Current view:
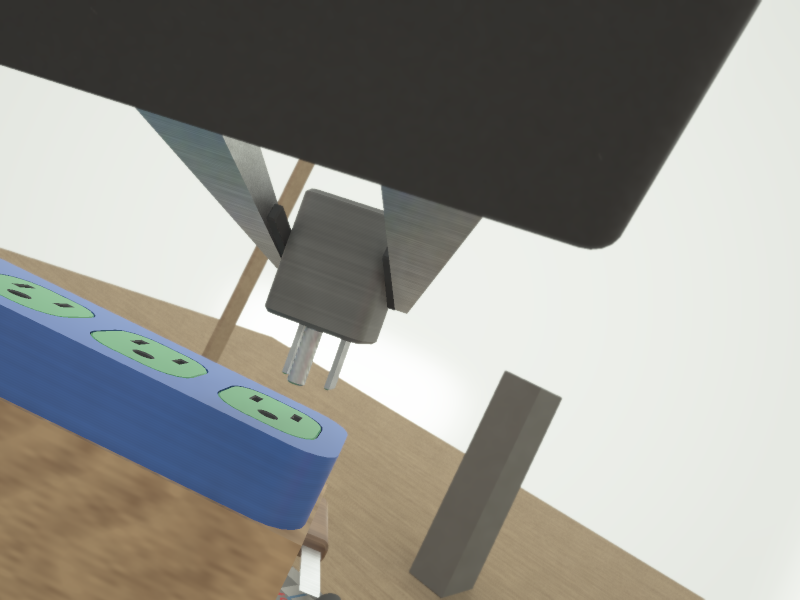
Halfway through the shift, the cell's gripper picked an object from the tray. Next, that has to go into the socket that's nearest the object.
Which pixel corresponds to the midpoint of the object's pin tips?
(302, 382)

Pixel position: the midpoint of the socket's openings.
(272, 411)

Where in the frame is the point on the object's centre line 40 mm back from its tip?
(351, 243)

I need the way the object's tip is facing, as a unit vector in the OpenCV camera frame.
[-0.33, 0.94, -0.02]

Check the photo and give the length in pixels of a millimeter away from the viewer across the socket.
0.8

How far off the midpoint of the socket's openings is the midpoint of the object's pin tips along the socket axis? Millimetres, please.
11.3 mm

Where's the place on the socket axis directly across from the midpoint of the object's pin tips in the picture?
(290, 374)

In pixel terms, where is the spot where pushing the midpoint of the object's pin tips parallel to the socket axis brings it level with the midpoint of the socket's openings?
(283, 420)

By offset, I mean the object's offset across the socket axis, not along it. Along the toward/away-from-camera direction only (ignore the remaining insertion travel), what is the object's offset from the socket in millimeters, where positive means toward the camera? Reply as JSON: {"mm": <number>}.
{"mm": 4.3}

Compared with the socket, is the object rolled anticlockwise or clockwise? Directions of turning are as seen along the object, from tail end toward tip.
clockwise

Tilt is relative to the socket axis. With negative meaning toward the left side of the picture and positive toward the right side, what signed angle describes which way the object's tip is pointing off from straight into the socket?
+6°

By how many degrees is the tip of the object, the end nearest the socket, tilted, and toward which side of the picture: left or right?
6° to the right

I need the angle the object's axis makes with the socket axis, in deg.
6°
